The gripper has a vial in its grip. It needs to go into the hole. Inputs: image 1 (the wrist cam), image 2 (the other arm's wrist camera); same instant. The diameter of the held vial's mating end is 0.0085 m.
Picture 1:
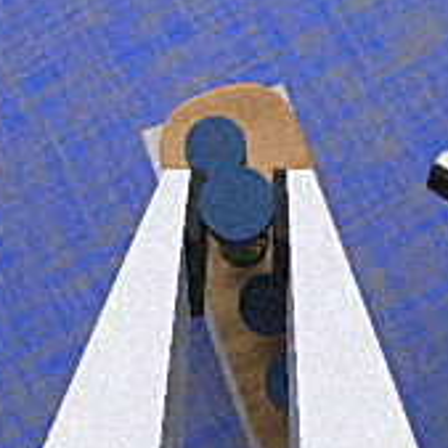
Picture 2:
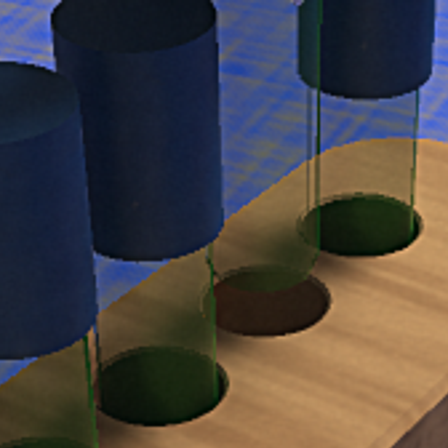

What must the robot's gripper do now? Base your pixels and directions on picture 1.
It's lined up and straight, so push it straight in.
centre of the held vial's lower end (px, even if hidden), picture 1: [242, 240]
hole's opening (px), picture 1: [244, 242]
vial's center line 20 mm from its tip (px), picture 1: [240, 227]
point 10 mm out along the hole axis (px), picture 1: [243, 236]
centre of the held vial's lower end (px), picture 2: [261, 264]
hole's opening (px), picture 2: [264, 300]
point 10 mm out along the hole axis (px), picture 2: [263, 178]
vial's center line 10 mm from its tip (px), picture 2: [259, 138]
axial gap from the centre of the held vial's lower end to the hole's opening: 0.28 cm
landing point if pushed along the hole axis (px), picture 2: [262, 298]
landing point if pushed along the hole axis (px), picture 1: [242, 242]

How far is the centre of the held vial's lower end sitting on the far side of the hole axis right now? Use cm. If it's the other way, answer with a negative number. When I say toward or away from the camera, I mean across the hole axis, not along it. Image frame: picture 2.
0.03
